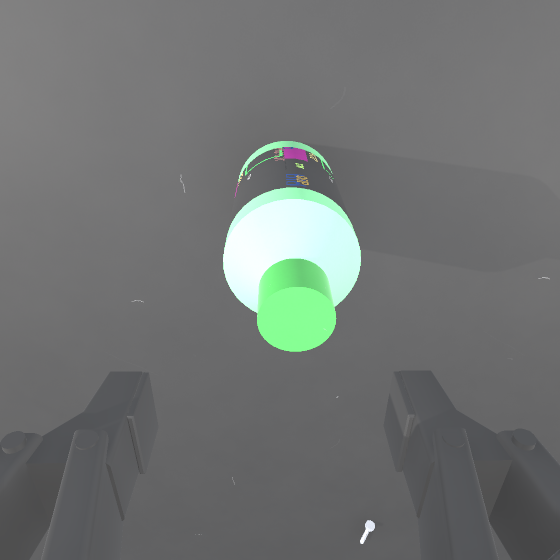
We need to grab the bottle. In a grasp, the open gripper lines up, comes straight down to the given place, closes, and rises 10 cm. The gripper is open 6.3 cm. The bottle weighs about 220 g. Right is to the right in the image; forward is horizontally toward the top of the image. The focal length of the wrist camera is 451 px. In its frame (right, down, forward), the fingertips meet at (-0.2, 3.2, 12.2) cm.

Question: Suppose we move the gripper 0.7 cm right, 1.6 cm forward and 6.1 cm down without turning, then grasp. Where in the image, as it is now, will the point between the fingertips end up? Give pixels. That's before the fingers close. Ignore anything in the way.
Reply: (291, 247)

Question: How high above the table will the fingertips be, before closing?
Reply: 12.0 cm

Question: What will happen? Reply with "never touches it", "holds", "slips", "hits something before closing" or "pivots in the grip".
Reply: slips

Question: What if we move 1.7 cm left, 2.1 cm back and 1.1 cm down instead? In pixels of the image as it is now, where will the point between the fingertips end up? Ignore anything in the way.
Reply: (219, 423)

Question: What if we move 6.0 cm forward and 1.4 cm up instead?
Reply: (268, 211)

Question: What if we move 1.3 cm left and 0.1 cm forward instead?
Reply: (222, 397)

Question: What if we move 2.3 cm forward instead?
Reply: (270, 332)

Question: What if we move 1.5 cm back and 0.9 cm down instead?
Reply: (272, 414)

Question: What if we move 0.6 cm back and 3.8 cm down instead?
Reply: (271, 333)

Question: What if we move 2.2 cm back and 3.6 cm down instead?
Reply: (272, 372)
